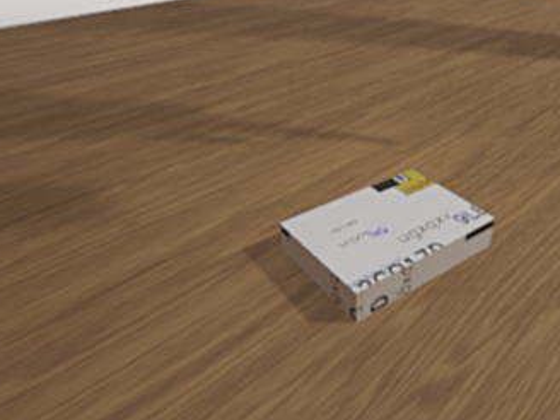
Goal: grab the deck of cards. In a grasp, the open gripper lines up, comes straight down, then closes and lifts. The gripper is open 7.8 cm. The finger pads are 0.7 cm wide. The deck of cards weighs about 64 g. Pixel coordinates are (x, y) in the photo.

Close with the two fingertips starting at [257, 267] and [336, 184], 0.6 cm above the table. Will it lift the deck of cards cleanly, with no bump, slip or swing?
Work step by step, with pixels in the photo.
Way in: clear.
The fingers overlap it by 1.0 cm from their tips.
They only catch its edge, so the first finger pushes it aside.
Answer: No.
